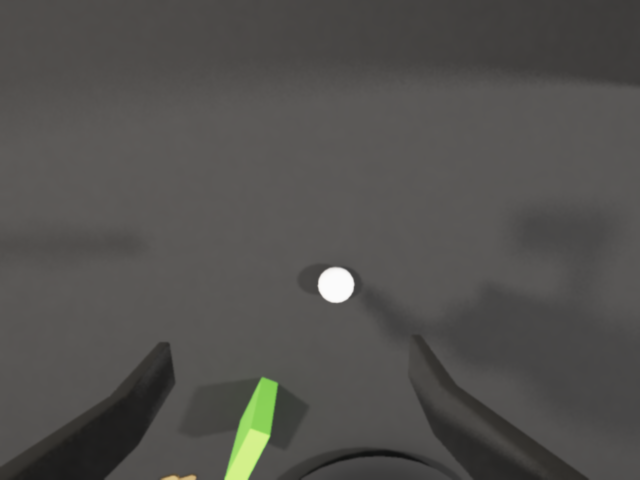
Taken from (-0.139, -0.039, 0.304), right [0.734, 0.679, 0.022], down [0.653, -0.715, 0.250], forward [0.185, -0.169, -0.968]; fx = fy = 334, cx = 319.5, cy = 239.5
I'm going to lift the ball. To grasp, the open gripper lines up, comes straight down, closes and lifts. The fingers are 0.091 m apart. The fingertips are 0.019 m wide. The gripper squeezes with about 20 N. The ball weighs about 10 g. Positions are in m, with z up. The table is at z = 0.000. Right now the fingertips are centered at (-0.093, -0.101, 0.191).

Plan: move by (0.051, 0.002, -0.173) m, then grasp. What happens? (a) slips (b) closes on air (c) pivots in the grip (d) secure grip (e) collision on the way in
d

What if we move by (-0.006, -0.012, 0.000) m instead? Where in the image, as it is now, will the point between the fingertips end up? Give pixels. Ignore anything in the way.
(258, 372)

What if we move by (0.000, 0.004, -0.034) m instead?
(300, 313)

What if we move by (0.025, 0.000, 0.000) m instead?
(338, 396)

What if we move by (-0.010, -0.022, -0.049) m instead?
(254, 321)
